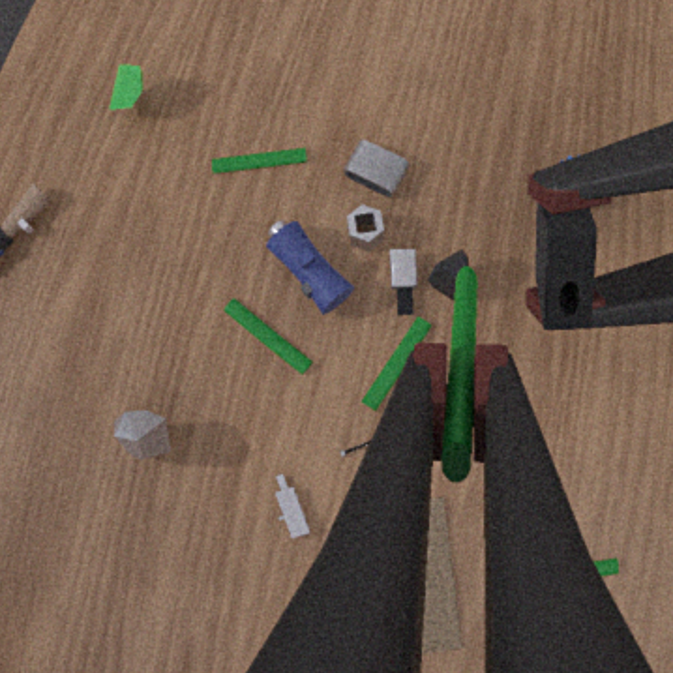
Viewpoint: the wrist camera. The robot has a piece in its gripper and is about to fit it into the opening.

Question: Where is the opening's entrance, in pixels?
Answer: (569, 299)

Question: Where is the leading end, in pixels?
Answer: (466, 284)

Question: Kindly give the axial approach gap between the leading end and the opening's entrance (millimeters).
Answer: 8.0 mm

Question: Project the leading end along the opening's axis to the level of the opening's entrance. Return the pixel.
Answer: (467, 270)

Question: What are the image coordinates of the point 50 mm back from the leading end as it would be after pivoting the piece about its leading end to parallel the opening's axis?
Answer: (464, 400)

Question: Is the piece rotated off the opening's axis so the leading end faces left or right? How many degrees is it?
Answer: right, 1°

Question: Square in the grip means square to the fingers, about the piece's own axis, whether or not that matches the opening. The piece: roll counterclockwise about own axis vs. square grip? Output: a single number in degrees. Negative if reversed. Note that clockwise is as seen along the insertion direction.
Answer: 0

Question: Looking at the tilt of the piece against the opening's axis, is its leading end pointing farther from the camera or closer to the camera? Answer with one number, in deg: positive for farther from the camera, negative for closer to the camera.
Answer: -2

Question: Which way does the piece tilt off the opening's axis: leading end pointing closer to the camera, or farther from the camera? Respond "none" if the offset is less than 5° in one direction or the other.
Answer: none

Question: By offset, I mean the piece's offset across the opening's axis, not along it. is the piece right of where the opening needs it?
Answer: no

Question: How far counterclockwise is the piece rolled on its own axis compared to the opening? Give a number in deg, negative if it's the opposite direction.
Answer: -2

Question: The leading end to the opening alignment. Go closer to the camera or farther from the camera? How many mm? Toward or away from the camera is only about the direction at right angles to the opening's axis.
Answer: farther, 12.9 mm

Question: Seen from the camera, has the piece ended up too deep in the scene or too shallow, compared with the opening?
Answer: Too shallow

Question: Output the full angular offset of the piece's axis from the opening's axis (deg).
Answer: 2°
